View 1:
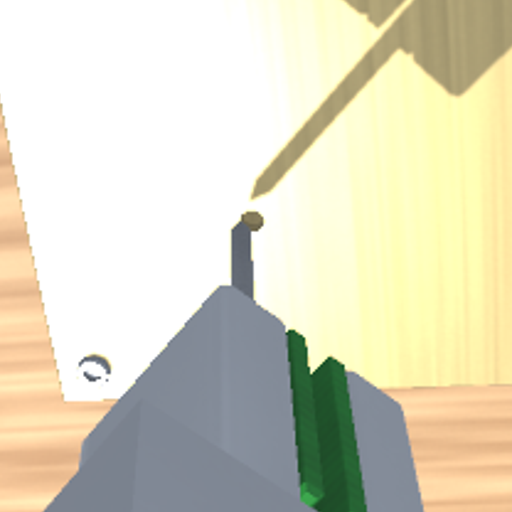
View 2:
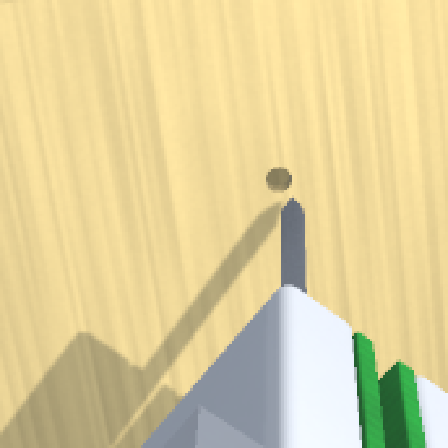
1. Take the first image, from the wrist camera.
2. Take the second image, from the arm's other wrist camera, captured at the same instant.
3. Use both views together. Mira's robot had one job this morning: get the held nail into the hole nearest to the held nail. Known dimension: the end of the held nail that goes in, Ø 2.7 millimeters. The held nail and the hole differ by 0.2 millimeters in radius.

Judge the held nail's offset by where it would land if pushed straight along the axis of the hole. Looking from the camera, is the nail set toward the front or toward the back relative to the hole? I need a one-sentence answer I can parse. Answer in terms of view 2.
It is set toward the back.

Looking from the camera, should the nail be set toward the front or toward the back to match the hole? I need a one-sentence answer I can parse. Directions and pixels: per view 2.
It should be set toward the front.

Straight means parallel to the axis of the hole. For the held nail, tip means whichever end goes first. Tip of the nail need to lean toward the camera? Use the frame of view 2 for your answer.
No

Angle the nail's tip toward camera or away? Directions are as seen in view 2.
away

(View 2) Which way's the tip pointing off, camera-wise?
Toward the camera.

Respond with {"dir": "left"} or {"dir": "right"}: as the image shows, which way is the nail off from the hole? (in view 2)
{"dir": "right"}

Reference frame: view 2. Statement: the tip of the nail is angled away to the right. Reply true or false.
true

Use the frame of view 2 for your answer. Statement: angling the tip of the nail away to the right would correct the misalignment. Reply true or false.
false
